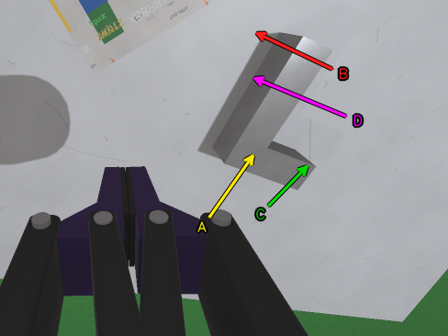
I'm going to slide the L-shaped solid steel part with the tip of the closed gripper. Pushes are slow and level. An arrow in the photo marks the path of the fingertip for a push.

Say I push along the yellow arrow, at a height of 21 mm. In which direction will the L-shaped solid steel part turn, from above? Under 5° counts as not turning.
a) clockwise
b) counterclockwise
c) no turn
c
